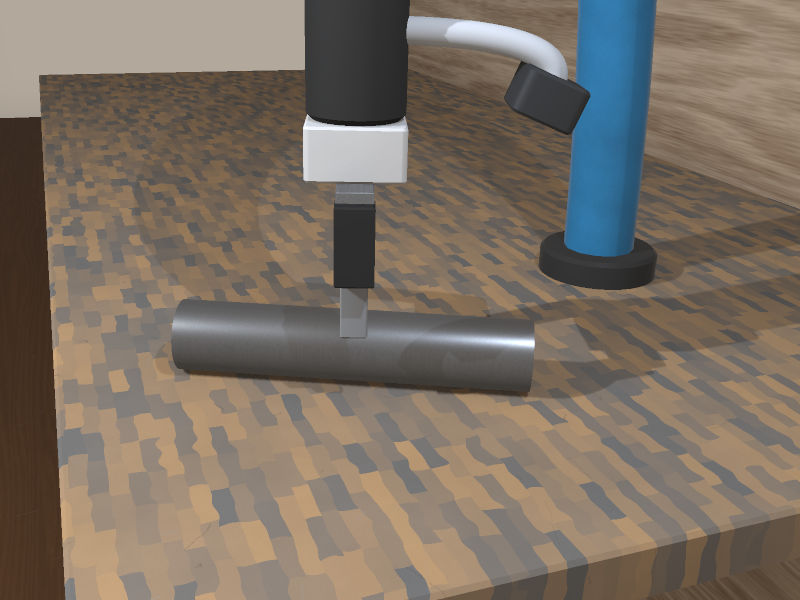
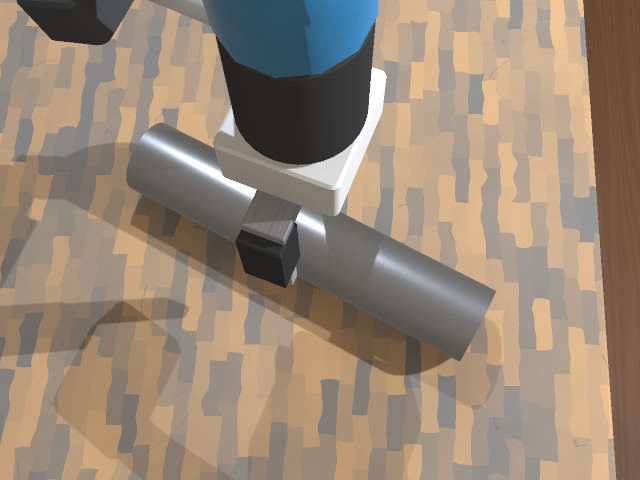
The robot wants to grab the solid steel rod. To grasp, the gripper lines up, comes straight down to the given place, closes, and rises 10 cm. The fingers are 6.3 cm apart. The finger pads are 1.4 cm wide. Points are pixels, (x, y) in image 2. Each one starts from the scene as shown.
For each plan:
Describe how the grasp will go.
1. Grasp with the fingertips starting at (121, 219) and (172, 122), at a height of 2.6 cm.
It slips out of the fingers as they lift.
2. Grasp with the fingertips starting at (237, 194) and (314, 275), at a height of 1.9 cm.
A finger hits the solid steel rod on the way in.
